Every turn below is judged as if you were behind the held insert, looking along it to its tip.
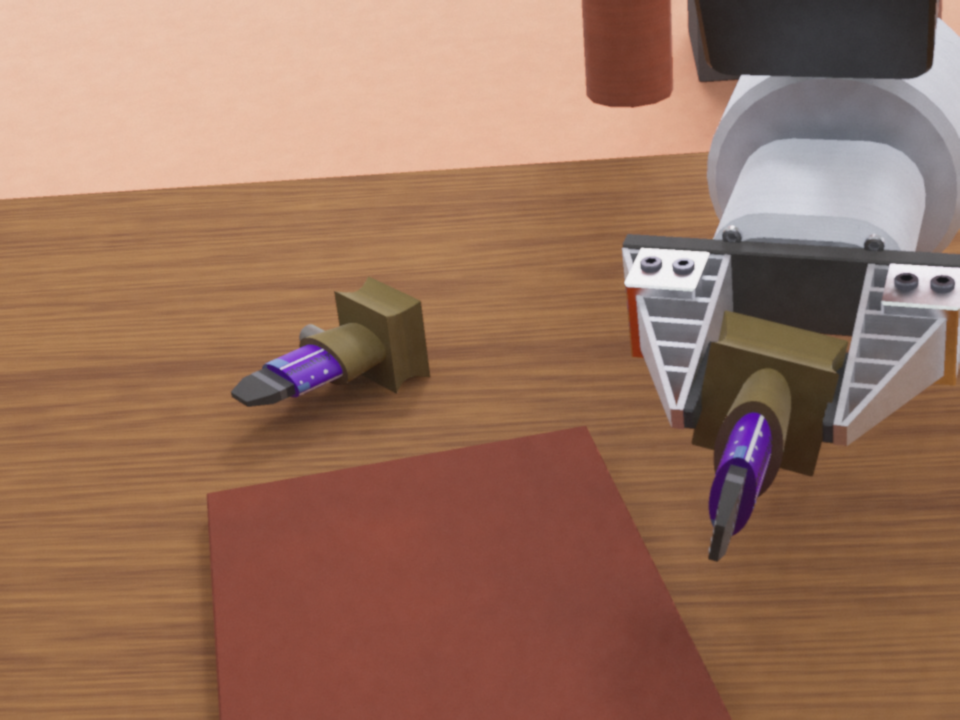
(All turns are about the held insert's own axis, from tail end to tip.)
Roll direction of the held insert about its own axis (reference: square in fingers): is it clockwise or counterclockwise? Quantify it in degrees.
counterclockwise, 11°
